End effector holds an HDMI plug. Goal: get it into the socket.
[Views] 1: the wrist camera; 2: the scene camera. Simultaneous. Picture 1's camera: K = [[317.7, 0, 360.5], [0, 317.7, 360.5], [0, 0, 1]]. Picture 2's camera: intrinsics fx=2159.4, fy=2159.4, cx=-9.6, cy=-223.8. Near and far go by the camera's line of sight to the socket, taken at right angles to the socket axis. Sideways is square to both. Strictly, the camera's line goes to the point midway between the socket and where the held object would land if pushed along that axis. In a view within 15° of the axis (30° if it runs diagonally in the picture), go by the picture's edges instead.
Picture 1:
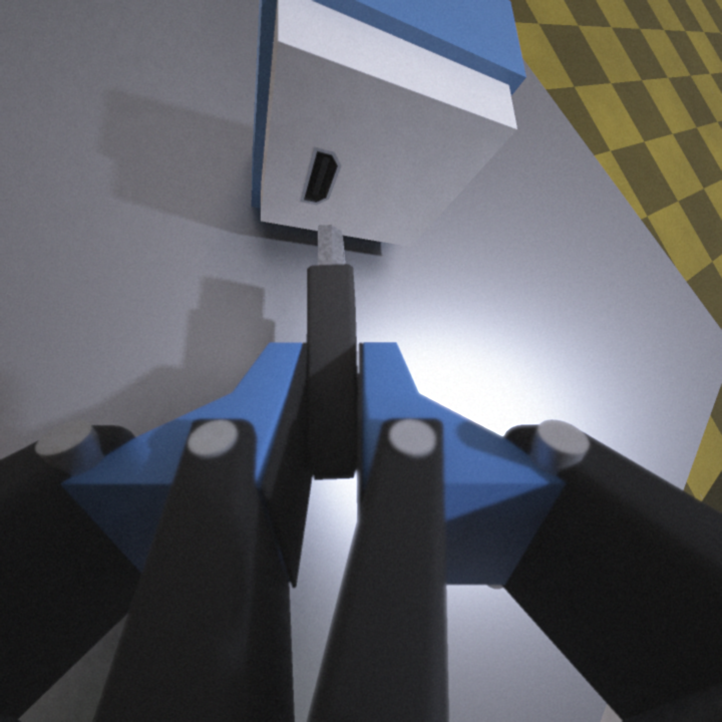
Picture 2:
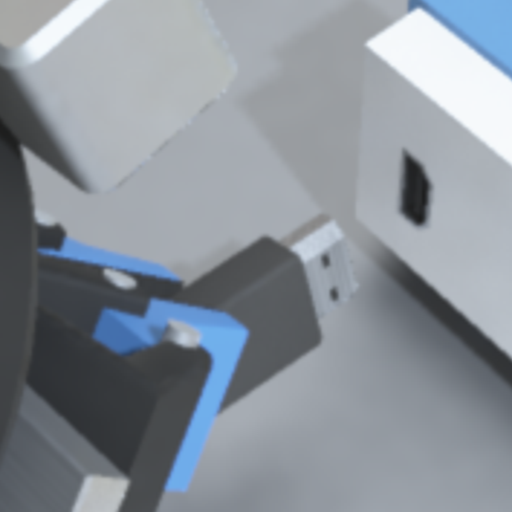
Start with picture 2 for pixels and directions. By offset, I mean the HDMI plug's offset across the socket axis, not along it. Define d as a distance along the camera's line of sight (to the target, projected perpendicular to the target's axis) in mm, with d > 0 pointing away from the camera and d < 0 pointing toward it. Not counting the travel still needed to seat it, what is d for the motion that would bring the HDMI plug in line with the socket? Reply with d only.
2
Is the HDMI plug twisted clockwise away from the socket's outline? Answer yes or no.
No
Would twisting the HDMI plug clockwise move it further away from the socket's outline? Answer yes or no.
No
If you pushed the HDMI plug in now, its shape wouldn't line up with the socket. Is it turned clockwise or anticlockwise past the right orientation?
It's turned anticlockwise past it.
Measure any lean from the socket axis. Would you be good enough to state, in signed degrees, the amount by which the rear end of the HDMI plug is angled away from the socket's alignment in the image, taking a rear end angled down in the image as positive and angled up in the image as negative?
-2°
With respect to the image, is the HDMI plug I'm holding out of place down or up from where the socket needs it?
down
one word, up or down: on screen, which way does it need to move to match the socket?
up
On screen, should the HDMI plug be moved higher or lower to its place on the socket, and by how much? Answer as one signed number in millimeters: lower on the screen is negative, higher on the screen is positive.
+1 mm
